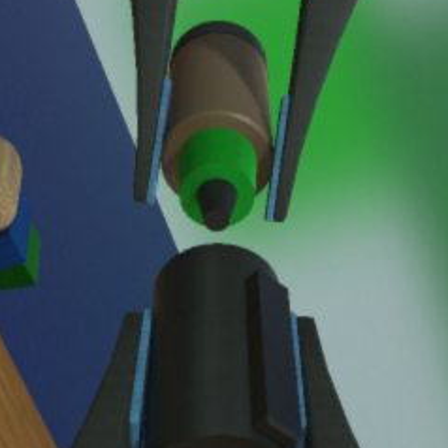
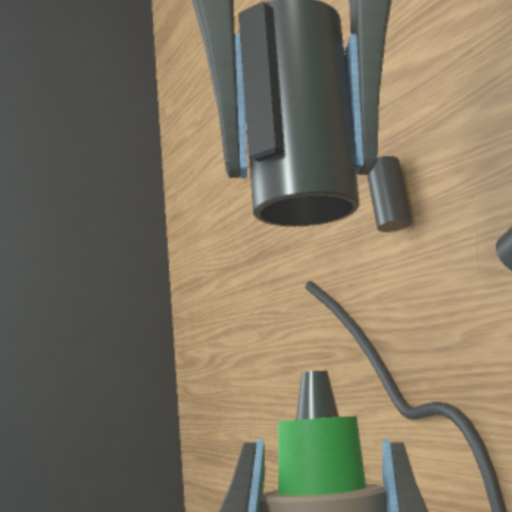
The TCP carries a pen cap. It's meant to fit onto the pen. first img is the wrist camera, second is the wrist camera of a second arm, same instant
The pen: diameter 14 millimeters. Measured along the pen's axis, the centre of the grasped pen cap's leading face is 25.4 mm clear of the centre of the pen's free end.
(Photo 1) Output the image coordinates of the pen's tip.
(216, 220)
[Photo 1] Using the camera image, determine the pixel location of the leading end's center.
(216, 291)
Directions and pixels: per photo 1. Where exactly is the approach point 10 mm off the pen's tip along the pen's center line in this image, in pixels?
(216, 256)
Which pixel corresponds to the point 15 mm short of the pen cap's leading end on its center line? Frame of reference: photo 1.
(217, 371)
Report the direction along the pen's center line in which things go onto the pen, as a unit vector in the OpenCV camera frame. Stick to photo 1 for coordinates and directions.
[0.01, -0.46, 0.89]
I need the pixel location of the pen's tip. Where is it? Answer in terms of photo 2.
(314, 371)
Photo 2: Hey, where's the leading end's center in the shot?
(306, 211)
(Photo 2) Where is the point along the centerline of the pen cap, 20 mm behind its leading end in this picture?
(296, 96)
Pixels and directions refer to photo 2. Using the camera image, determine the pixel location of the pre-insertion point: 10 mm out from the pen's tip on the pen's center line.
(310, 310)
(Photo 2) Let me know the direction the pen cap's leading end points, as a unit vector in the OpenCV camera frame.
[0.09, 0.97, -0.21]
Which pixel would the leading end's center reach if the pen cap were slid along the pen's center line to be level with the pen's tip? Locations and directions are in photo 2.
(317, 369)
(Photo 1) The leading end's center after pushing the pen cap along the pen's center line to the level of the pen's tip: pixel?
(217, 194)
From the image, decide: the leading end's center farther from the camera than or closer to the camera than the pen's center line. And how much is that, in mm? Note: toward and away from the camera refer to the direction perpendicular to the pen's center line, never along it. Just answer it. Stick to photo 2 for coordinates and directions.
5 mm closer
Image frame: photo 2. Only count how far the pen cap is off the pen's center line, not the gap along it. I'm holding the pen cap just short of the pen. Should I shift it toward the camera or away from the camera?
I should shift it away from the camera.
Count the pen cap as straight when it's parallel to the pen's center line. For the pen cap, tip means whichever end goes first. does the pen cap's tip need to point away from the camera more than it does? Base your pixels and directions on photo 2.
yes
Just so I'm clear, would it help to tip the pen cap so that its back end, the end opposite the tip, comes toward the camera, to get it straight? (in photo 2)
Yes
